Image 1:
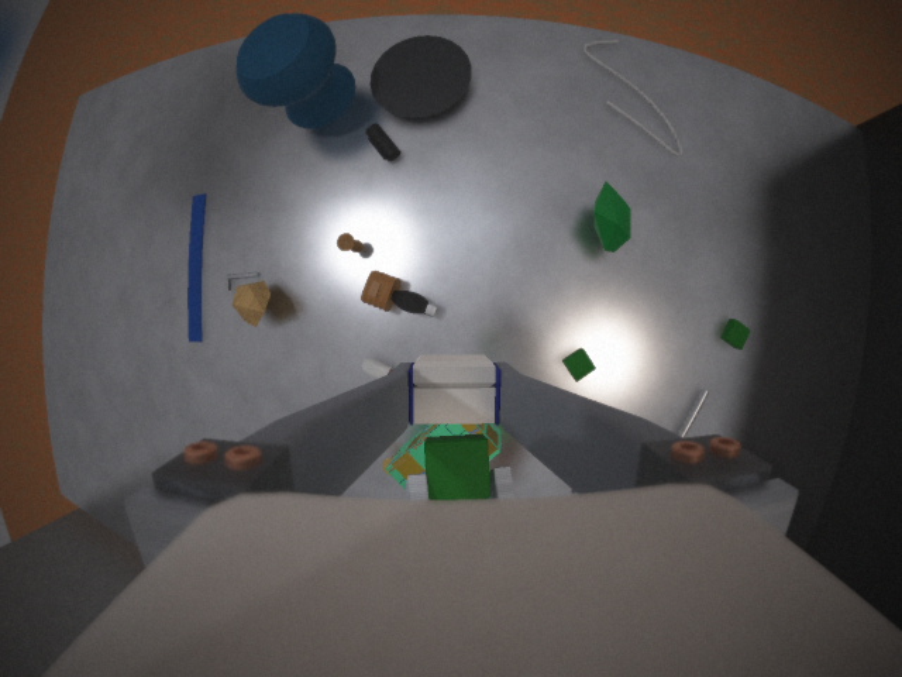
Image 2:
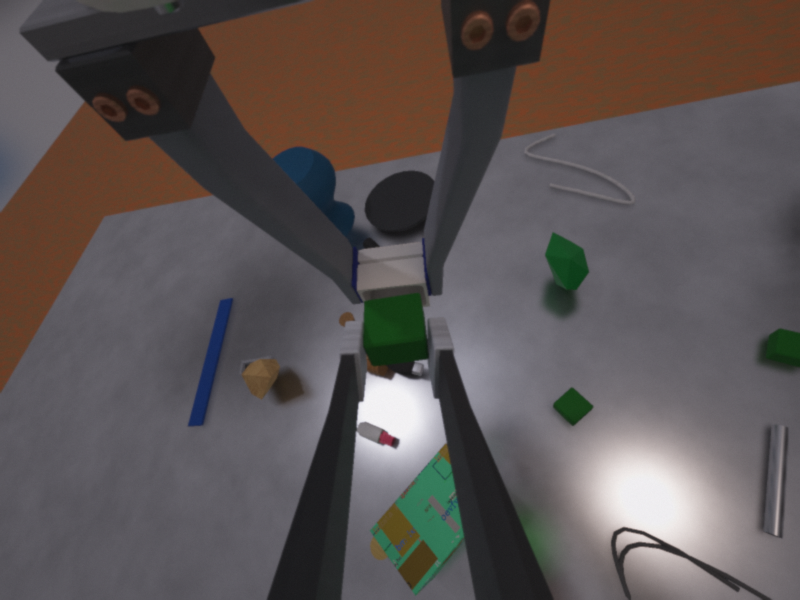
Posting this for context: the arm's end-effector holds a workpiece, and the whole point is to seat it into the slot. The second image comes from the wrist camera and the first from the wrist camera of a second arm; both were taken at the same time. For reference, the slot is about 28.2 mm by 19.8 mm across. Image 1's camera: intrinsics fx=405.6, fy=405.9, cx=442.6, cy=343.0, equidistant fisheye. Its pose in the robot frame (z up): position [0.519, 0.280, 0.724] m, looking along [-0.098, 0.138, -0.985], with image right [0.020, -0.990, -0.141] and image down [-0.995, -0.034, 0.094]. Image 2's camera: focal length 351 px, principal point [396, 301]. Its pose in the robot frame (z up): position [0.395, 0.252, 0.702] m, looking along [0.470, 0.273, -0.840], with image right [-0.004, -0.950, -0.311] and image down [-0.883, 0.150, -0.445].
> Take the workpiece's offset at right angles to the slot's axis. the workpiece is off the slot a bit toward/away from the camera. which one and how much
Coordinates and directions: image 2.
toward, 5.6 mm
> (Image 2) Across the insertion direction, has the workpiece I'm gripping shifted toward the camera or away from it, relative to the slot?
It has shifted toward the camera.
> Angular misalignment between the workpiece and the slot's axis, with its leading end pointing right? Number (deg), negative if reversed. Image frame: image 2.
-1
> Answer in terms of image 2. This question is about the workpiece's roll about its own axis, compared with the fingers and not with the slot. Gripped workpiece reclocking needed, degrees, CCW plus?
-9°
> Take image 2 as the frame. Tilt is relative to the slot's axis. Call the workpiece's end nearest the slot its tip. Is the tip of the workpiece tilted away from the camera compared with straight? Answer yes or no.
yes
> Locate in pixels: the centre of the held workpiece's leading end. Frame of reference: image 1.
[455, 437]
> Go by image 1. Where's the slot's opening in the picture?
[453, 415]
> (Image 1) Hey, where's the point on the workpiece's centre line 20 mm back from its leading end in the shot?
[457, 485]
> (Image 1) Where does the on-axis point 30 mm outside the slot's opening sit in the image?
[452, 482]
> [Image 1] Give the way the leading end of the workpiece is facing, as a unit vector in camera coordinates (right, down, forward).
[-0.05, -0.99, 0.12]
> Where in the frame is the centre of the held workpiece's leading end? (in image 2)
[394, 307]
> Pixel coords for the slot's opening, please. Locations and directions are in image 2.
[395, 298]
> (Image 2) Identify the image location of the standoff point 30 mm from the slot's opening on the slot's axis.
[396, 360]
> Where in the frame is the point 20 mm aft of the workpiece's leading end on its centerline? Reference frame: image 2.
[396, 344]
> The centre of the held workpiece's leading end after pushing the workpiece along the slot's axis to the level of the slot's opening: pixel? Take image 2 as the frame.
[394, 292]
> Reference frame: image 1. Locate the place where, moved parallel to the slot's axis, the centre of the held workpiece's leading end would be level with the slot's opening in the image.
[455, 419]
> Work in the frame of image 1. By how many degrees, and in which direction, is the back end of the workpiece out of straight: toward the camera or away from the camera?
12°, toward the camera
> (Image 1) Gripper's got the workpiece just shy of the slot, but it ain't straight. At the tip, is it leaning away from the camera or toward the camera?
Away
